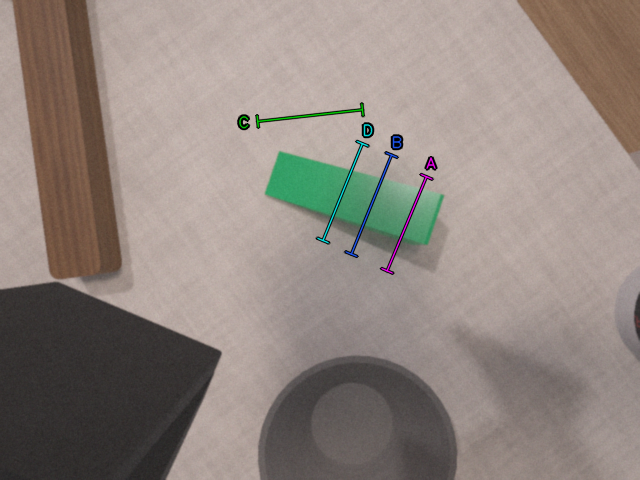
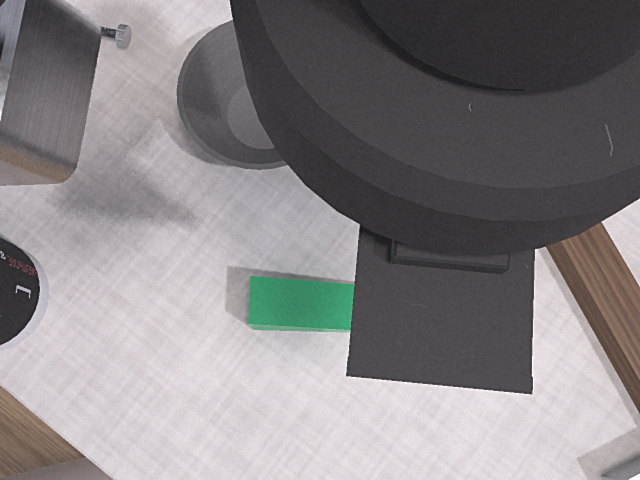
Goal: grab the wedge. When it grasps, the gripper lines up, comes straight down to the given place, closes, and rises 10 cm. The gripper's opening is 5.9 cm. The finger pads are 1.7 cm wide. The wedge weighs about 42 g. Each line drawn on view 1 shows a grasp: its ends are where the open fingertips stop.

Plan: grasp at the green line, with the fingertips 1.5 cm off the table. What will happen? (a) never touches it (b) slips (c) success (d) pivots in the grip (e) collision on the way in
a

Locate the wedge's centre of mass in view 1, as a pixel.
(369, 203)
